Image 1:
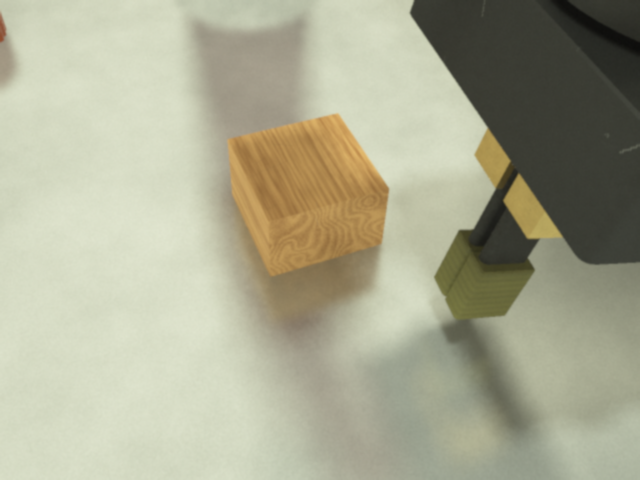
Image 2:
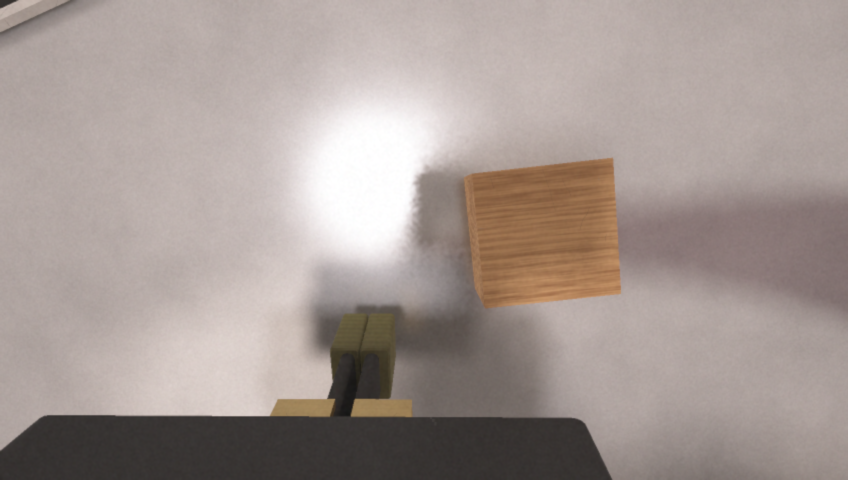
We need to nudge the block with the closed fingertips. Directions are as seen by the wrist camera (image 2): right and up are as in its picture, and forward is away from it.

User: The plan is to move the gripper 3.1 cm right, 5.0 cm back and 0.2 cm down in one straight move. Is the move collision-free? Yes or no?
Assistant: Yes

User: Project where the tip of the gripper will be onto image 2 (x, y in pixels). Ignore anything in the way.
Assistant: (471, 395)
